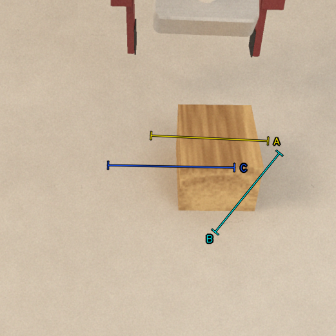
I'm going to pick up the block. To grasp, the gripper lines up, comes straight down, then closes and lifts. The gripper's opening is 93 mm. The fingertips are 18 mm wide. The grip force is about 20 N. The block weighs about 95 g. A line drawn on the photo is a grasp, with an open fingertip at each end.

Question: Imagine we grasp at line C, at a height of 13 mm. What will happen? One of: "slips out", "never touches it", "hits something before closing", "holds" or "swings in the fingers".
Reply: hits something before closing
